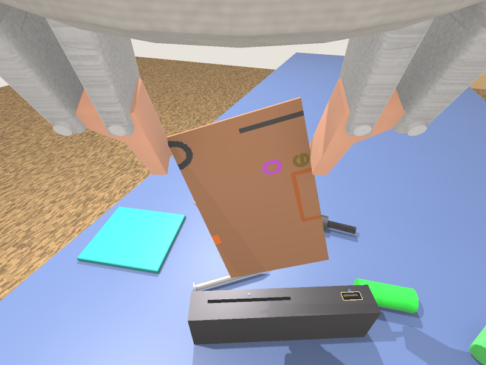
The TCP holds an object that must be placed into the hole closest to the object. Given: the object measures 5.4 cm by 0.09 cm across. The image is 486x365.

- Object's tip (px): (278, 268)
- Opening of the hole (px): (249, 299)
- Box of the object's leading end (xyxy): [233, 259, 326, 277]
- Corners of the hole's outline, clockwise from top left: (207, 299), (290, 296), (290, 300), (207, 303)
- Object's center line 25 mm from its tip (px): (267, 235)
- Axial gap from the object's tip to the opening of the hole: 42.7 mm
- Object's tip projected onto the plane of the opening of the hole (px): (272, 307)
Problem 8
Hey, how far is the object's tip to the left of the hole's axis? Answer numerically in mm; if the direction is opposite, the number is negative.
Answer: -15.3
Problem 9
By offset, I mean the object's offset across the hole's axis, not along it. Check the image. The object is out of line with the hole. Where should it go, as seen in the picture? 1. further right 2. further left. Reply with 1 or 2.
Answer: 2
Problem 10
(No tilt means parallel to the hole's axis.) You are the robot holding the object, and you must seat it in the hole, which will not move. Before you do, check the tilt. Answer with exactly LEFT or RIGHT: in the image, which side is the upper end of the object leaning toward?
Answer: LEFT
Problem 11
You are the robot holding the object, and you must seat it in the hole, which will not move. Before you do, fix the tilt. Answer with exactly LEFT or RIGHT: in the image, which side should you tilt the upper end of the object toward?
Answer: RIGHT
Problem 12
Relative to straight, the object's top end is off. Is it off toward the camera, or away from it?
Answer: away
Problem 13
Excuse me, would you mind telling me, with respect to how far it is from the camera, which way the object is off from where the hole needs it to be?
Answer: Too near the camera
